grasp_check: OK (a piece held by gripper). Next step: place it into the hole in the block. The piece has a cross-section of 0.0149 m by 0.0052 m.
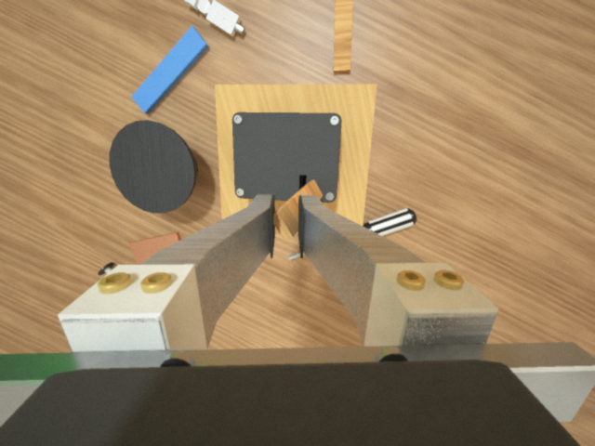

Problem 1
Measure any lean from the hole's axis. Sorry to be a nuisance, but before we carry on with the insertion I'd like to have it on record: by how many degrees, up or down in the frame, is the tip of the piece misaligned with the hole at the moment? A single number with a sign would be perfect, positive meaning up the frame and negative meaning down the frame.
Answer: +6°
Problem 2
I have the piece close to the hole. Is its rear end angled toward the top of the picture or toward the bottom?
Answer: Bottom
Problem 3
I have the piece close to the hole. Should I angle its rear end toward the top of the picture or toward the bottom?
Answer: Top
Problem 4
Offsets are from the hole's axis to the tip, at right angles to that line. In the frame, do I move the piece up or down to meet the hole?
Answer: up
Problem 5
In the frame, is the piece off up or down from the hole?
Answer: down
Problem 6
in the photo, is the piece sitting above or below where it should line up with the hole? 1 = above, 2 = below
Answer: 2
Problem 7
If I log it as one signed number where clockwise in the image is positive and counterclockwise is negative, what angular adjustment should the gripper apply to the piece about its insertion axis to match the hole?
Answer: 31°
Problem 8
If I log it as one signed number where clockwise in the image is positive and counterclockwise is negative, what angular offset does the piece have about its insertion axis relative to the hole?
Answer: -31°
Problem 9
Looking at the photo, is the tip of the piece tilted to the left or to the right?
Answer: To the right.
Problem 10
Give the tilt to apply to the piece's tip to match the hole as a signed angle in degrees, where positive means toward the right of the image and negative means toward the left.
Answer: -8°
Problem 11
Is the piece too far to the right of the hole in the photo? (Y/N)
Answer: Y
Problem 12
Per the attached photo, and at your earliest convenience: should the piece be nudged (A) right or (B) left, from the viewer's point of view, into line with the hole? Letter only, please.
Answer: B
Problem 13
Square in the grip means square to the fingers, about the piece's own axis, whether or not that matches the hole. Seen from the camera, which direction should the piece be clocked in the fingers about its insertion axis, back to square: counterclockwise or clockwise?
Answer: clockwise
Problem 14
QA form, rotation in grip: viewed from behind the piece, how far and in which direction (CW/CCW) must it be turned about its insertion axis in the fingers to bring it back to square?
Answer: 32° CW
